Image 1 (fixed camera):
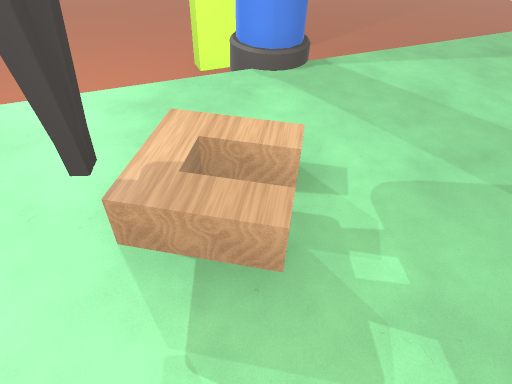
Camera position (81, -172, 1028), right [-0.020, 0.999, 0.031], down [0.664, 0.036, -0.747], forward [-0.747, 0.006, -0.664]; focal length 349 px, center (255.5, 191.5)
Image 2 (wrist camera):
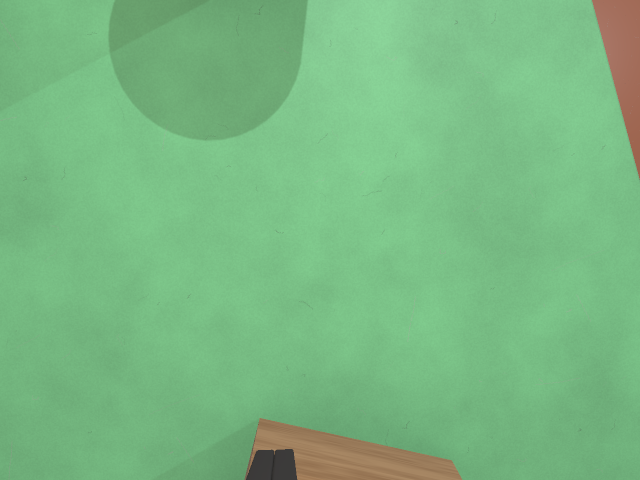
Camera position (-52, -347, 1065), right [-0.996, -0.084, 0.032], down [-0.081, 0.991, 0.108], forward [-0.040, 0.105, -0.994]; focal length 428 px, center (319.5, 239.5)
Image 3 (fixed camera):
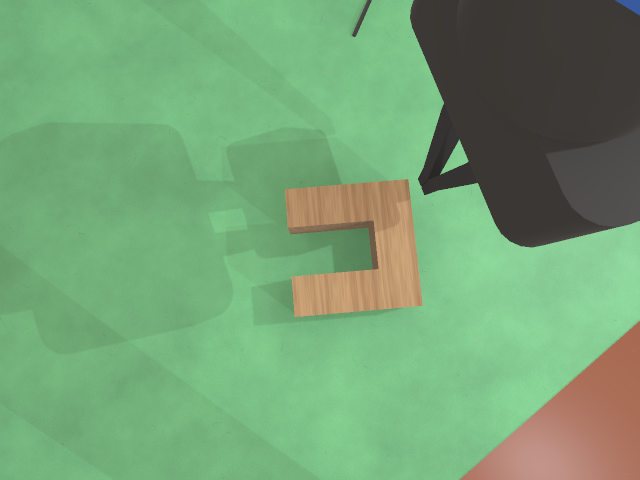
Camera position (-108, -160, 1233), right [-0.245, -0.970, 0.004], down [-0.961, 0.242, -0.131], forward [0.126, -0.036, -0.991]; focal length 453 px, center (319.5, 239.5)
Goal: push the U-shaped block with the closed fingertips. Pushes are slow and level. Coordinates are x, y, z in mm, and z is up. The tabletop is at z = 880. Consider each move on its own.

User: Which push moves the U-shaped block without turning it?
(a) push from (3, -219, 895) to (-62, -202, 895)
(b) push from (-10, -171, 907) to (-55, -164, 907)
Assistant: (a)

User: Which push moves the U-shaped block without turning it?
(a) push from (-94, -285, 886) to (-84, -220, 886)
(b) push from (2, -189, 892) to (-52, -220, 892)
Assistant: (a)
